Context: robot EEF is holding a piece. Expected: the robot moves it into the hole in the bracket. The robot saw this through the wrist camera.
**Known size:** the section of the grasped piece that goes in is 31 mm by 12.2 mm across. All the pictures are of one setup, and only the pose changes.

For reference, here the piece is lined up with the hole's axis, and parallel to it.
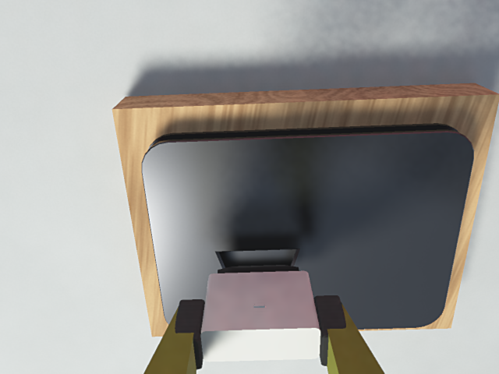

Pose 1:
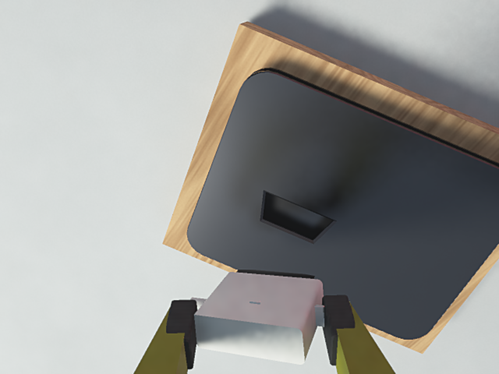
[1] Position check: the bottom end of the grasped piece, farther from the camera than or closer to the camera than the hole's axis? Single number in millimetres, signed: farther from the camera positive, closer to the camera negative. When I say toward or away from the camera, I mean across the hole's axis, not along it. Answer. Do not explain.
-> 15
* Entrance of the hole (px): (293, 219)
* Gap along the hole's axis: 25 mm

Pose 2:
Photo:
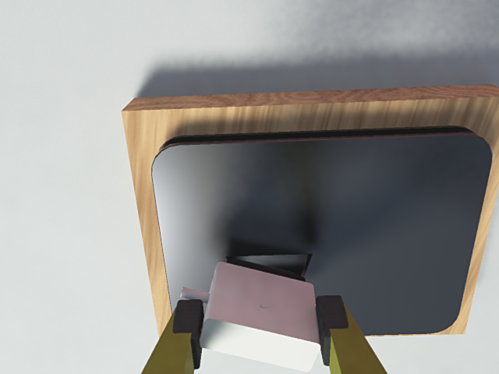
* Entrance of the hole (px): (269, 270)
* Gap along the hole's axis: 2 mm

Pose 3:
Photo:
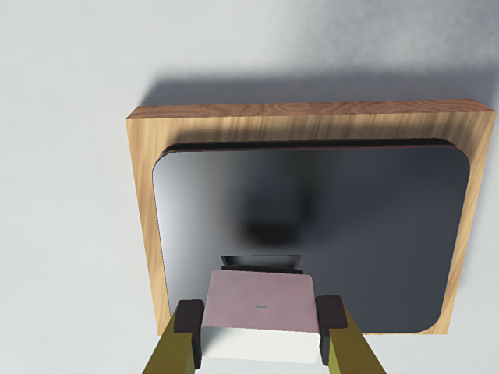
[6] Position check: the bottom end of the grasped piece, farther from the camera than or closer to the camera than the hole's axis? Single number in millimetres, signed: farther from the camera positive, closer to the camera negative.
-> -6
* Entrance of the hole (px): (261, 269)
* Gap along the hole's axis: 12 mm

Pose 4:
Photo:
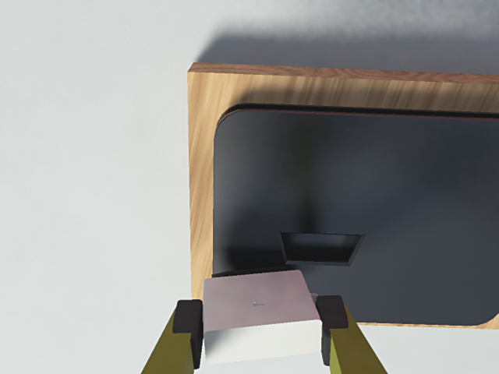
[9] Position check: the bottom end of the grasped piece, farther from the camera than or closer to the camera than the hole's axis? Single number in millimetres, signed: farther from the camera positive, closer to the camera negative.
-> 8
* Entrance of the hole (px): (319, 249)
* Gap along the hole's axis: 2 mm

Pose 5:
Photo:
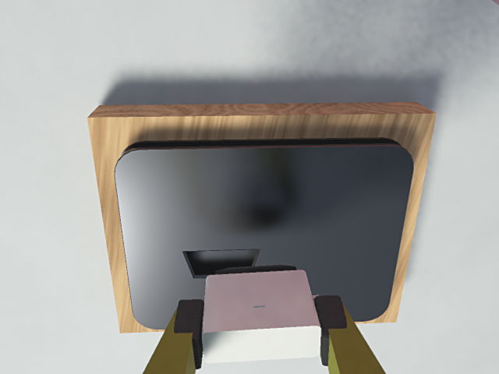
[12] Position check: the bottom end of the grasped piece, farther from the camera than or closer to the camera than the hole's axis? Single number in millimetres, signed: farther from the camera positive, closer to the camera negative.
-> -7
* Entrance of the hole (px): (221, 264)
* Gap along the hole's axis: 19 mm

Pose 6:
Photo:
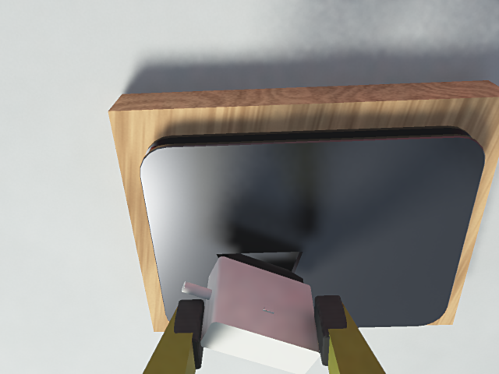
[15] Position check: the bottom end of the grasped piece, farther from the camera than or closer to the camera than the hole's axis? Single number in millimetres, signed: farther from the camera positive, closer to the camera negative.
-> -2
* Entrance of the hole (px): (259, 267)
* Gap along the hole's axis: 4 mm
